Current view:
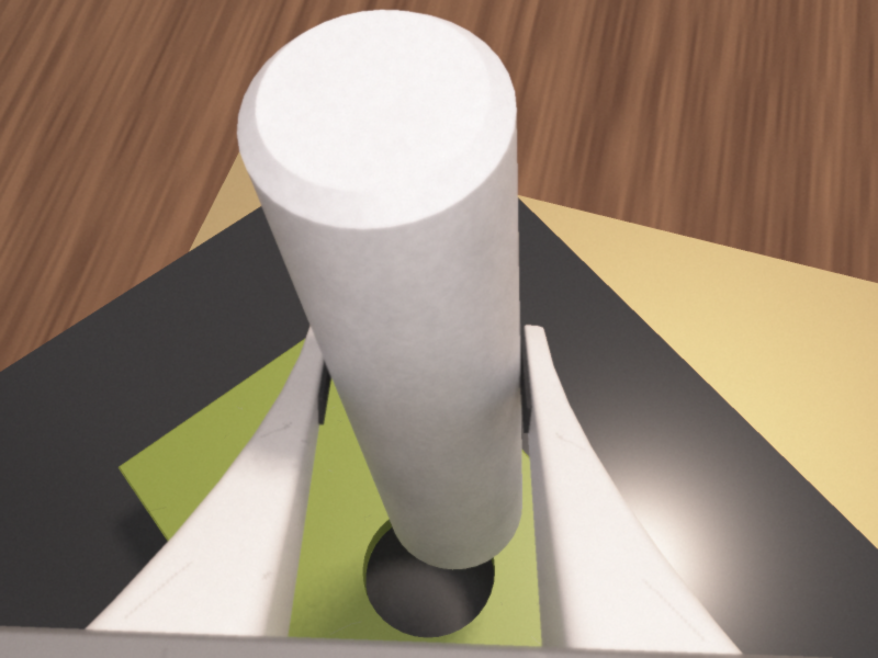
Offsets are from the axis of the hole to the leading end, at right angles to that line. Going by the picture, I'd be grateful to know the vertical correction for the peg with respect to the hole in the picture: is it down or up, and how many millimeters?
Down, 2.0 mm
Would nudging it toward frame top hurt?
Yes
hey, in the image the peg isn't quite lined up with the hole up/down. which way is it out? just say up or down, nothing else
up
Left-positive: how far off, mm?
-5.9 mm
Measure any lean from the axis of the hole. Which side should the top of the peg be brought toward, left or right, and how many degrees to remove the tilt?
Right, 3°
